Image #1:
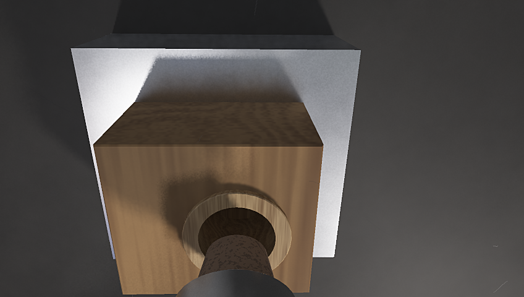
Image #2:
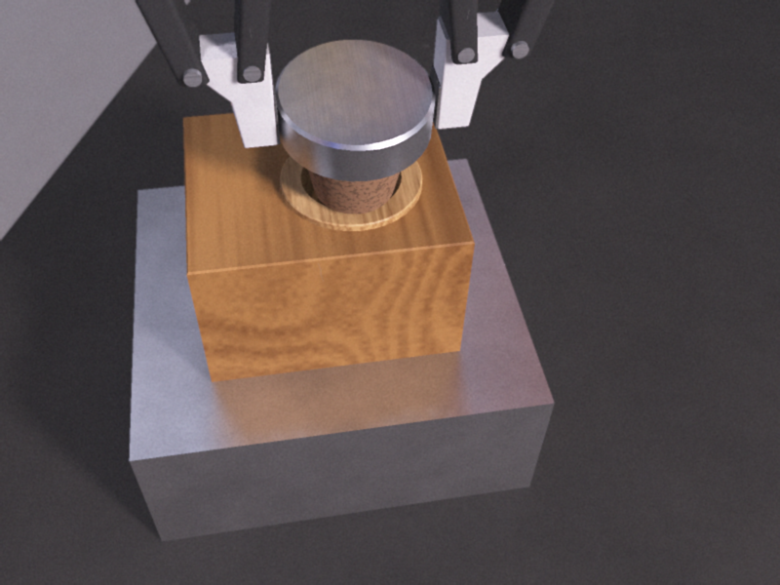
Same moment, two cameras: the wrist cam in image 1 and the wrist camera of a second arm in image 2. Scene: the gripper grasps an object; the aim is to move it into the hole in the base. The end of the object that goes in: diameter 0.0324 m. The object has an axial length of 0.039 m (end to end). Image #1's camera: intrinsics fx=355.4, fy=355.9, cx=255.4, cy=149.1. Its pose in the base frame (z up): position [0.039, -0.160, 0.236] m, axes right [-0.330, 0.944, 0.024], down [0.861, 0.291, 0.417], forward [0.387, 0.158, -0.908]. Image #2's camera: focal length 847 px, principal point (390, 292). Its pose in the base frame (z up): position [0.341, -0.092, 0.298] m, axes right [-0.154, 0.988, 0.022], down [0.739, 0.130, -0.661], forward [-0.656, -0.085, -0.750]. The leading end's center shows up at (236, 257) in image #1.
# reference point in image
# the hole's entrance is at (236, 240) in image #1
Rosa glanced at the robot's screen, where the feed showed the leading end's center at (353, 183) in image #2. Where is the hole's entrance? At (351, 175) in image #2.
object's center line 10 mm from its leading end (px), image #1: (236, 276)
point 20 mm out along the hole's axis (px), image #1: (235, 274)
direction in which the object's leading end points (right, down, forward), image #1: [-0.03, -0.52, 0.85]
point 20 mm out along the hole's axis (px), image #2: (350, 126)
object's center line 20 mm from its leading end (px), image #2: (354, 137)
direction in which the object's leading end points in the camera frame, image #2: [-0.05, 0.57, 0.82]
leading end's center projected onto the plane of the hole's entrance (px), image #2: (353, 189)
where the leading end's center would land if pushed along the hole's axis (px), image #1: (236, 252)
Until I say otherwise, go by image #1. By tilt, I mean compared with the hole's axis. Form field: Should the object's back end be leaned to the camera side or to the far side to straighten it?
The back end should be leaned 7° to the camera side.
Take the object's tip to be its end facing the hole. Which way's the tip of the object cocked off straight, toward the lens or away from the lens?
Toward
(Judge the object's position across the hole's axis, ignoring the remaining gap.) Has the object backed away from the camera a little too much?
Yes
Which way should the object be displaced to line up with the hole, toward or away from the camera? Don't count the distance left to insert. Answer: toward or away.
toward
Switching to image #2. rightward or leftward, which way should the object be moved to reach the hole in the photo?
leftward
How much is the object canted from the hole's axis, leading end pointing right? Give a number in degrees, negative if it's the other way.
-1
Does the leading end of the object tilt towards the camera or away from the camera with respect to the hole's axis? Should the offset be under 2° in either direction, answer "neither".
away
